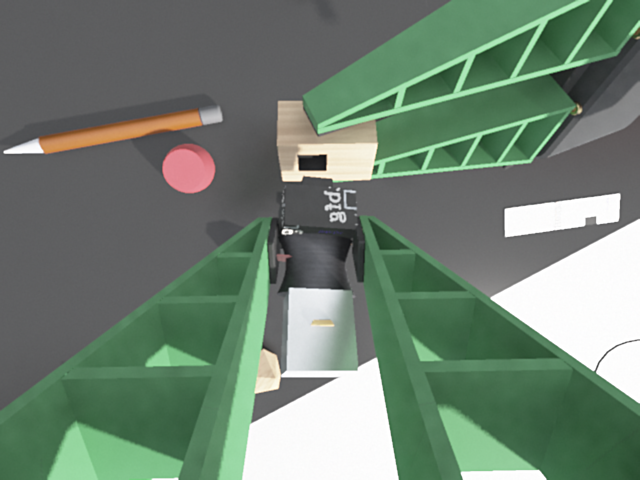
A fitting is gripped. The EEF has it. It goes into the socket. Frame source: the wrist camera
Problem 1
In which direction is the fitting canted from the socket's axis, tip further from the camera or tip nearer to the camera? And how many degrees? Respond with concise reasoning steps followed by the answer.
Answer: If it were straight, the fitting would be seen about 58° from end-on
It's seen about 59° from end-on
Its tail end leans 59 - 58 = 1° further from the camera, so its tip points nearer to the camera
So: 1 degree nearer
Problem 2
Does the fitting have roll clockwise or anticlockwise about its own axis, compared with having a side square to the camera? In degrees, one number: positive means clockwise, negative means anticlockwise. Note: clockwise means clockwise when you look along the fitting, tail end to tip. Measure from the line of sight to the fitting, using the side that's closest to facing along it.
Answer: +11
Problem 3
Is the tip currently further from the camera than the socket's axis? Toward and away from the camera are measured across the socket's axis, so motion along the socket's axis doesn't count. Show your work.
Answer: Tip at (314, 184), socket at (312, 163)
Gap along the axis ≈ 10.8 mm
Pushed straight in, it lands at (314, 151)
Its miss has a component of 11.3 px nearer to the camera
Scale that way ≈ 2.03 px/mm
Offset = 11.3 / 2.03 = 5.6 mm
So: no
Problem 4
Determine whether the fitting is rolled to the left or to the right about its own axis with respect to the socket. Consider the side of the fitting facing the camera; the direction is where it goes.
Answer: right
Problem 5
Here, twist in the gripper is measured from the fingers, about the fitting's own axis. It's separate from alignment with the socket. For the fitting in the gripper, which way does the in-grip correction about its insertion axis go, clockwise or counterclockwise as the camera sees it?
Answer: counterclockwise
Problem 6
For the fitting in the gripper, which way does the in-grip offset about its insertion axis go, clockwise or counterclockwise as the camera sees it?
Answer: clockwise
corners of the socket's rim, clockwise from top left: (297, 154), (327, 154), (327, 171), (298, 171)
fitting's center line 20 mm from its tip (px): (316, 252)
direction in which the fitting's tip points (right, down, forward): [-0.02, -0.92, 0.39]
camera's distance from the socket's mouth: 12.8 cm
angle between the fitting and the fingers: 41 degrees
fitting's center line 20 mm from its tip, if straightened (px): (316, 251)
